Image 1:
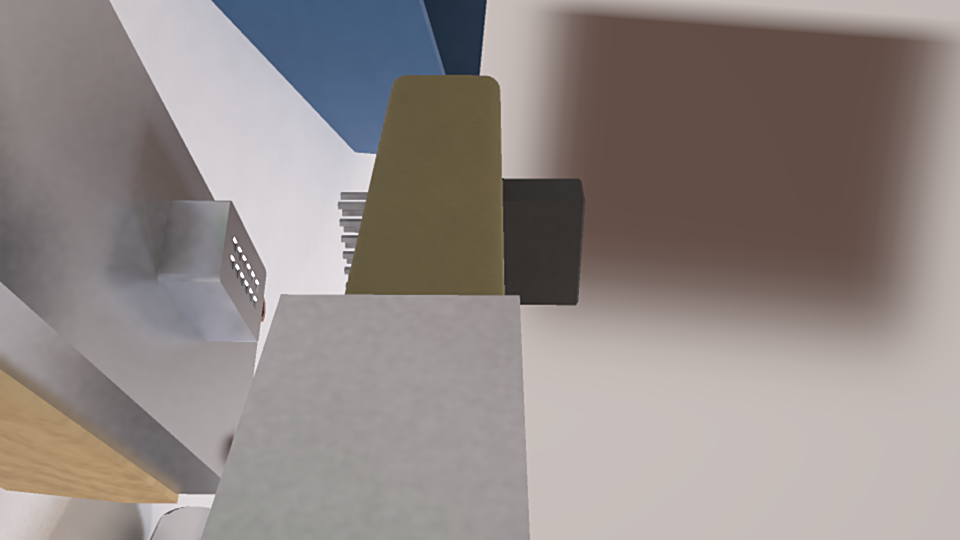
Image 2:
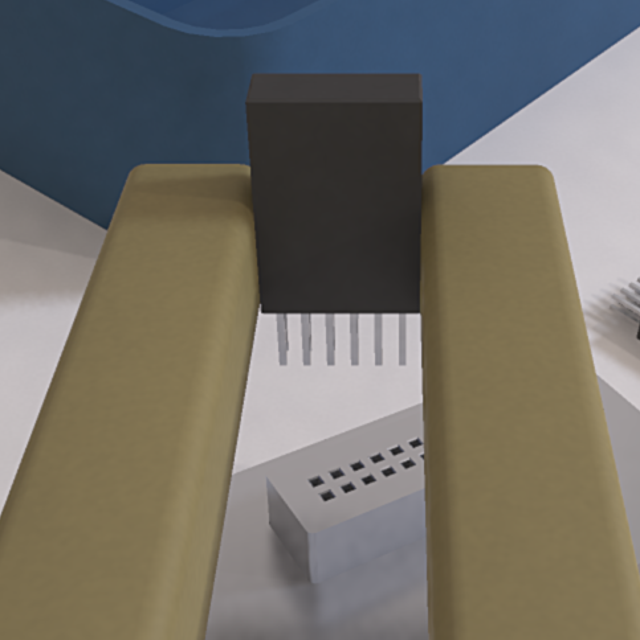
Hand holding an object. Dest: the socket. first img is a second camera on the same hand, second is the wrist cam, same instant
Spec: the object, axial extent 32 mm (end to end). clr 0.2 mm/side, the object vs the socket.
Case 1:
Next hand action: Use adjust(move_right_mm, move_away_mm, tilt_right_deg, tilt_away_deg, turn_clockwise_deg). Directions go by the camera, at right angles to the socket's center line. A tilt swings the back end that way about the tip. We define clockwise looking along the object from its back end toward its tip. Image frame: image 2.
adjust(2.9, -3.7, 0, 0, -31)
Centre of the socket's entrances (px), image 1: (245, 275)
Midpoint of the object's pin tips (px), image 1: (343, 241)
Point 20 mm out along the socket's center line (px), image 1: (395, 275)
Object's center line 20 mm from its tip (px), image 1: (492, 242)
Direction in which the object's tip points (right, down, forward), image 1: [-1.00, -0.01, 0.01]
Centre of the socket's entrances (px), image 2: (372, 468)
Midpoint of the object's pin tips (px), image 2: (343, 356)
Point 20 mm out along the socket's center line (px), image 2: (370, 322)
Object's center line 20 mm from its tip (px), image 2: (338, 194)
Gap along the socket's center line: 12.9 mm
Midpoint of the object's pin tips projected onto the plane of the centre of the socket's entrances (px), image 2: (345, 446)
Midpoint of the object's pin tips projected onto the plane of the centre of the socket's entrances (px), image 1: (247, 241)
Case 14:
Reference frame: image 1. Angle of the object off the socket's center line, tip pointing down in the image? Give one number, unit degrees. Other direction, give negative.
0
